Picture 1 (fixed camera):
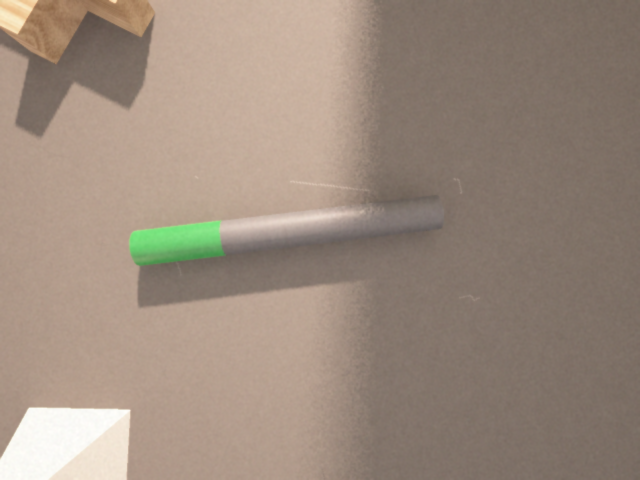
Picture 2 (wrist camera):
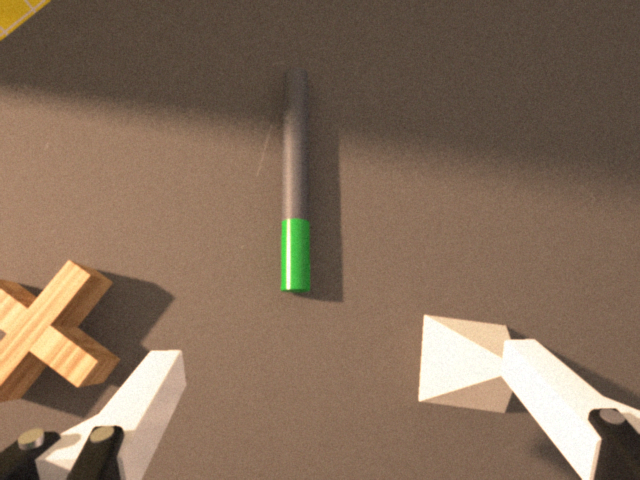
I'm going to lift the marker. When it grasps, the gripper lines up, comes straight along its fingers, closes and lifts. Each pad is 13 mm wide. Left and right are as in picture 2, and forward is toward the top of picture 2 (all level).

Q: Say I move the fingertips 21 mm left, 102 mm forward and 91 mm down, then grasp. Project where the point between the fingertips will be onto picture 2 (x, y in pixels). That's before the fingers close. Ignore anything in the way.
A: (295, 177)

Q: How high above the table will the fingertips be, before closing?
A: 12 mm

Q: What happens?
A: It's held firmly, and lifts cleanly.

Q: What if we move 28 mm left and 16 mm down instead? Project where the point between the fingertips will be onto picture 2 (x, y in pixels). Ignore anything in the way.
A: (261, 361)

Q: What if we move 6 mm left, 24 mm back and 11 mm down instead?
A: (323, 437)

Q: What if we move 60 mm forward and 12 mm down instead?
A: (340, 198)

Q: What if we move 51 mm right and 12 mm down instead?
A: (488, 361)
